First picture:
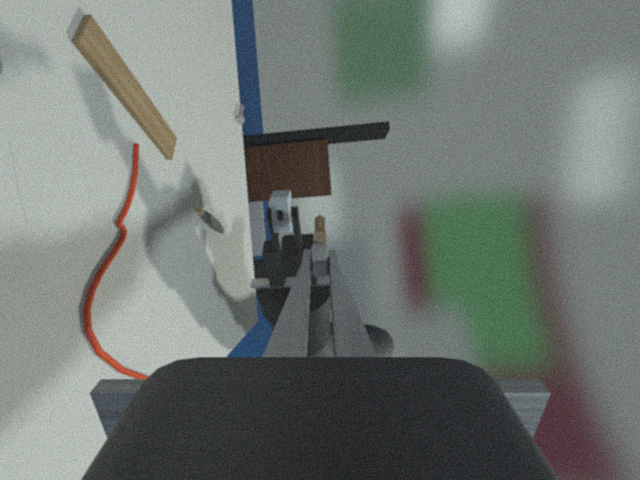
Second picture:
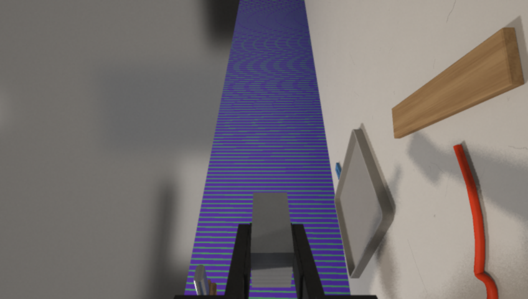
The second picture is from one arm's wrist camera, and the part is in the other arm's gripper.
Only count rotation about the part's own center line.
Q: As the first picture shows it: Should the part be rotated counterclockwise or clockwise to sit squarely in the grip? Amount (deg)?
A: 0°
